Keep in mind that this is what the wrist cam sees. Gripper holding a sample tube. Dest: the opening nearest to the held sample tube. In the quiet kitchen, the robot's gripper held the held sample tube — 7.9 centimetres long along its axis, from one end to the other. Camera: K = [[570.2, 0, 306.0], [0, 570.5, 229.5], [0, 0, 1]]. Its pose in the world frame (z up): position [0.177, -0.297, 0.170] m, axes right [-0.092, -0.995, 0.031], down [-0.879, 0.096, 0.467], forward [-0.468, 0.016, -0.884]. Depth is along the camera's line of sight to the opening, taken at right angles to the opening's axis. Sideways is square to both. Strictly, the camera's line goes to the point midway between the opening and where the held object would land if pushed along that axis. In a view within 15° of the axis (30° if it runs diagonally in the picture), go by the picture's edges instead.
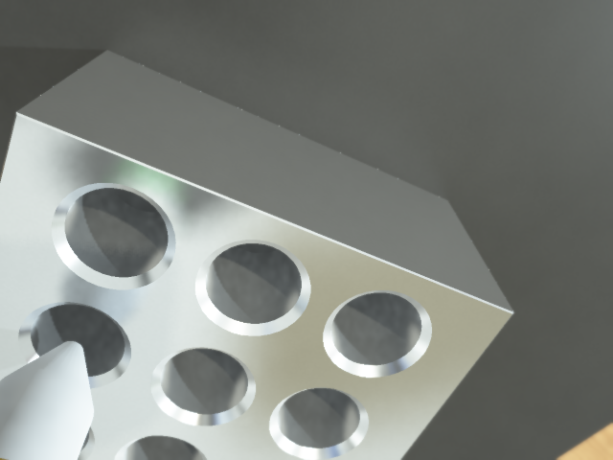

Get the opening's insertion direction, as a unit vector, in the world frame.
[0.00, 0.00, -1.00]
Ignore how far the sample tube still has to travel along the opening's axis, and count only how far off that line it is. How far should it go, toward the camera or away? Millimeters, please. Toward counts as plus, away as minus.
-0.7 mm
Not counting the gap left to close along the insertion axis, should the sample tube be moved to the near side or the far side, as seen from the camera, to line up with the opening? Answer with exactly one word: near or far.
far
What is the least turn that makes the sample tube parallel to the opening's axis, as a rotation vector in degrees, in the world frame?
[0, 0, 0]
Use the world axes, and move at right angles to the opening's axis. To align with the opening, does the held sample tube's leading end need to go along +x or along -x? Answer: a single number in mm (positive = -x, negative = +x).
0.8
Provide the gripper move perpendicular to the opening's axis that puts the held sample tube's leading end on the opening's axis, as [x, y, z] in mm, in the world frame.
[-0.8, 0.1, 0.0]
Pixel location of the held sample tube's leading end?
[72, 349]
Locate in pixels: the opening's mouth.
[75, 347]
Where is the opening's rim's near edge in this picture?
[92, 314]
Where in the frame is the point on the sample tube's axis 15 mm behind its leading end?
[48, 396]
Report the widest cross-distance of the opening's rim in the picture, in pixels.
97
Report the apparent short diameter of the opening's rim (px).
71
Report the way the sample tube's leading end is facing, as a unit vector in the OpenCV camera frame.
[-0.04, -0.46, 0.88]
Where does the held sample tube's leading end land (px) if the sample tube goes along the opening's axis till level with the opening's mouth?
[74, 344]
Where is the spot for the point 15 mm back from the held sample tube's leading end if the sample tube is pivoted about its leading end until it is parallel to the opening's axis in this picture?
[48, 396]
